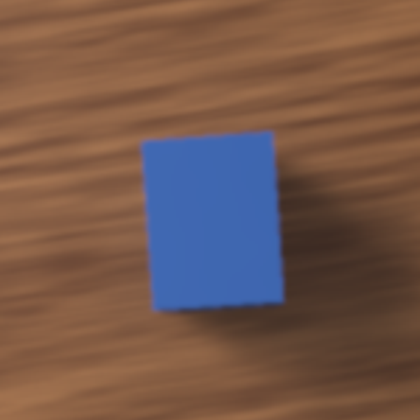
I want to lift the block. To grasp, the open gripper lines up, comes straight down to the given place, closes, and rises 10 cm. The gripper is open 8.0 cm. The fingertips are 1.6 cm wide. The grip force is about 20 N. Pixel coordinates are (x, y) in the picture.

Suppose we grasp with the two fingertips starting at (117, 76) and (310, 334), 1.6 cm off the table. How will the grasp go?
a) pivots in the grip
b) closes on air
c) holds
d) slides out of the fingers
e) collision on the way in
c
